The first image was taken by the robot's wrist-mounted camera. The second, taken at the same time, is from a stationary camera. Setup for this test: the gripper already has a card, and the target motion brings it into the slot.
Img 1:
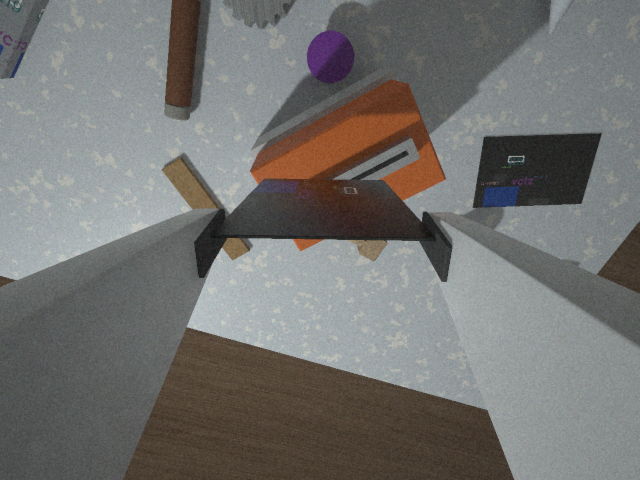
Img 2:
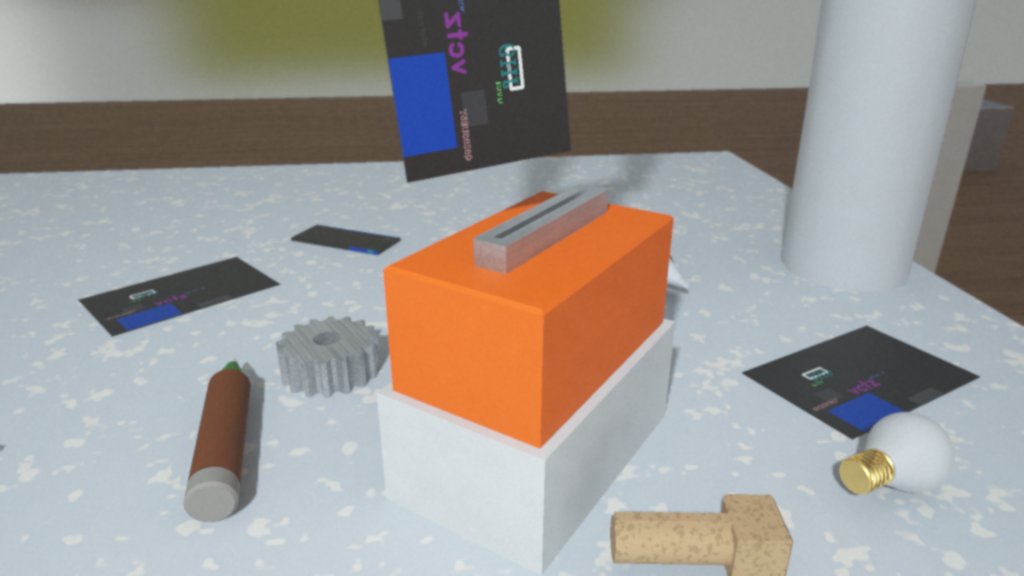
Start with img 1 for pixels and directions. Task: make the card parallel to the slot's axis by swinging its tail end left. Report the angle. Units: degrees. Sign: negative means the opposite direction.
-0.5
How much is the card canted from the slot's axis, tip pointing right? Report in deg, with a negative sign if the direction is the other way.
0.5
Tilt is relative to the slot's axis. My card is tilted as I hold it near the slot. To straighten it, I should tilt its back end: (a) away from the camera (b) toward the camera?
a
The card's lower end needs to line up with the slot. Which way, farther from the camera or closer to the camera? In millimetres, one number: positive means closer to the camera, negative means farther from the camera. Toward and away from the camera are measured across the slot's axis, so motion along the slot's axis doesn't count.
-9.1
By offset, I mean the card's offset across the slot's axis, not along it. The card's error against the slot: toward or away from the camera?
Toward
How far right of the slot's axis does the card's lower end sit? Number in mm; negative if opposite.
-14.6
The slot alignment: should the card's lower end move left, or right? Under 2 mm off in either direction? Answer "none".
Right
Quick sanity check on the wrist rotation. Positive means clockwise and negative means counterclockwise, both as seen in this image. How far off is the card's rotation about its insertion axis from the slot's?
28.8°
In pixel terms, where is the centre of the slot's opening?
(356, 179)
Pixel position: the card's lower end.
(323, 180)
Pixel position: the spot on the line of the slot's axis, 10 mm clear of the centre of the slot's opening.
(358, 185)
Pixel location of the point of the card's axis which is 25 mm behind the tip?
(323, 190)
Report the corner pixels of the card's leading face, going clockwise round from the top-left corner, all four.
(267, 178), (380, 180), (380, 181), (267, 180)
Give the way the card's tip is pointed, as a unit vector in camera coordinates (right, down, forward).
[0.01, -0.31, 0.95]
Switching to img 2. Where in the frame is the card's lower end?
(493, 166)
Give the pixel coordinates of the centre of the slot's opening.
(547, 211)
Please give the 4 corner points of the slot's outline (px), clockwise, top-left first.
(493, 236), (585, 188), (592, 189), (501, 238)
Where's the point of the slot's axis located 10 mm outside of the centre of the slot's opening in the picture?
(548, 179)
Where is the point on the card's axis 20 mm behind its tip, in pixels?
(485, 96)
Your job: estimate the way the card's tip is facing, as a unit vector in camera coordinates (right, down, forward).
[0.11, 0.94, 0.33]
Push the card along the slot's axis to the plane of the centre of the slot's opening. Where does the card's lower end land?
(493, 215)
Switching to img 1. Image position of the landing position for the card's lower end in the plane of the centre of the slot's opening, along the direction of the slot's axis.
(322, 171)
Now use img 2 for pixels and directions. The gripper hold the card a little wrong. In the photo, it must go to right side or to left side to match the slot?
Right side
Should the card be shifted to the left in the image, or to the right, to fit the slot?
It should be shifted to the right.
